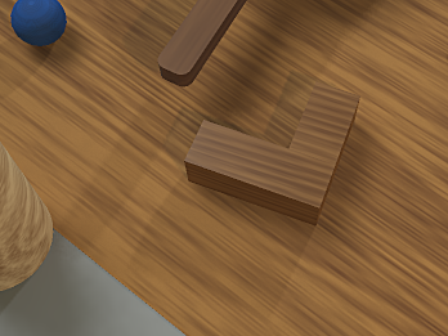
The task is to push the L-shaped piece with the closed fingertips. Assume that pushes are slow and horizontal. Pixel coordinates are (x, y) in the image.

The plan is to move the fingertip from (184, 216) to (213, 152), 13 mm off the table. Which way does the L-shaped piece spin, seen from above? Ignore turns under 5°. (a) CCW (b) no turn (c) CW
c
